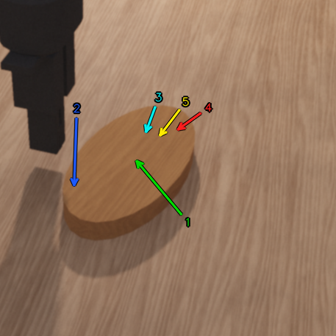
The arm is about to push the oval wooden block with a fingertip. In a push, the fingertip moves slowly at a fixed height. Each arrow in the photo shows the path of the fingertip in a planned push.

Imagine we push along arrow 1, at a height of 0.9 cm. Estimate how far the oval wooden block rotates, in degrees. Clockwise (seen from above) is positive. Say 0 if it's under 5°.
-14
